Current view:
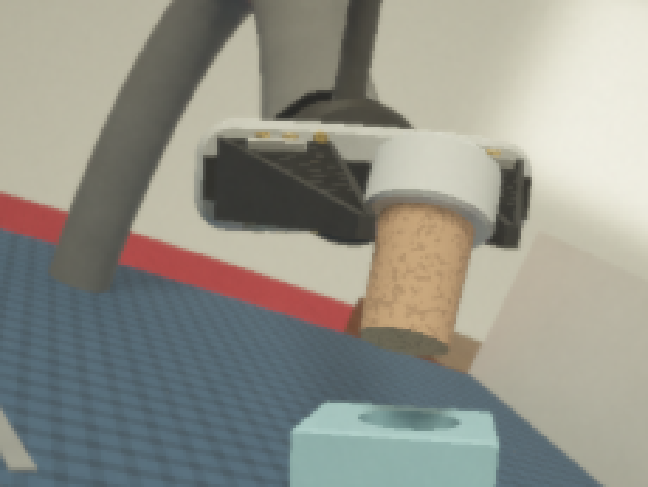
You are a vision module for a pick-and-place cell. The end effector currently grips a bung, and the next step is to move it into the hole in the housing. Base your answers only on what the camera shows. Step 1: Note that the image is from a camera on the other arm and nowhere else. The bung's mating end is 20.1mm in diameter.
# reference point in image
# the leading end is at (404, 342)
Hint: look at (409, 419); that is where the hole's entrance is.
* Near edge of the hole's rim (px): (409, 429)
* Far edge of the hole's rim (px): (409, 410)
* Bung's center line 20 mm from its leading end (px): (421, 251)
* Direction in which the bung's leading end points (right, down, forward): [-0.20, 0.97, -0.16]
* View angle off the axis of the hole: 79 deg
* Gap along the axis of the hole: 15.5 mm
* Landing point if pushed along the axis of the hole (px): (400, 418)
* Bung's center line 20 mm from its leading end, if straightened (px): (408, 242)

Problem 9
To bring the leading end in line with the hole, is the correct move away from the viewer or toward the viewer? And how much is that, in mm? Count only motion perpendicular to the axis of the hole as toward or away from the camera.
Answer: Can't tell exactly from this view: probably between 11.0 mm toward and 2.0 mm away. A closer look or another angle would help.

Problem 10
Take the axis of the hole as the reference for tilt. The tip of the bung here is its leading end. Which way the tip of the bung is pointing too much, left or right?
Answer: It points too much to the left.

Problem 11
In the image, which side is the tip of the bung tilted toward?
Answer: Left

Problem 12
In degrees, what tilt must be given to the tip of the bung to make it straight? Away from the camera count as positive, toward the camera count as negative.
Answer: +20°
